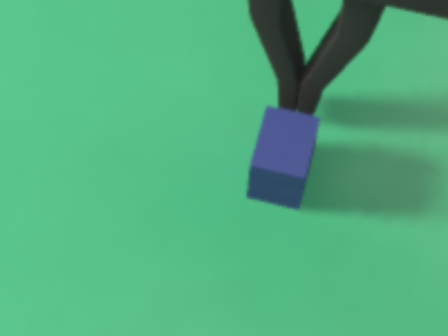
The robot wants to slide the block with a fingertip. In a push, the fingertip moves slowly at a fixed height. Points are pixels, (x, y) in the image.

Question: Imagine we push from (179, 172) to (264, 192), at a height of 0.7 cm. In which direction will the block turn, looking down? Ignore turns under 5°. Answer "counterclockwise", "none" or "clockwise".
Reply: counterclockwise
